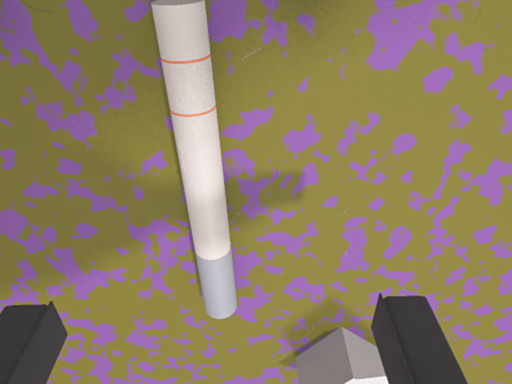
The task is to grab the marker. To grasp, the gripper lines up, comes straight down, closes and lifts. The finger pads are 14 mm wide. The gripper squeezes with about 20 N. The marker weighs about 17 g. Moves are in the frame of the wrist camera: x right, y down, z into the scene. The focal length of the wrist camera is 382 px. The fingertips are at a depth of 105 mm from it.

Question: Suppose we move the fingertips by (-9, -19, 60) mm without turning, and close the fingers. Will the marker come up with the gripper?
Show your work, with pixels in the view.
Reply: Open fingertips: (109, 228) and (309, 224)
Their height above the table: 8 mm
Way in: clear.
The fingers overlap it by 8 mm from their tips.
Width at the pads: 15 mm
Once gripped, the pads press on it about 5° from head-on.
Weight: about 17 g
Center of mass: (205, 192), 17 mm horizontally from the middle of where it's gripped
The pads can hold that.
Answer: Yes.

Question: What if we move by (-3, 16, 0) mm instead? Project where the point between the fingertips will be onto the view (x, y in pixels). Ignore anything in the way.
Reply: (207, 373)
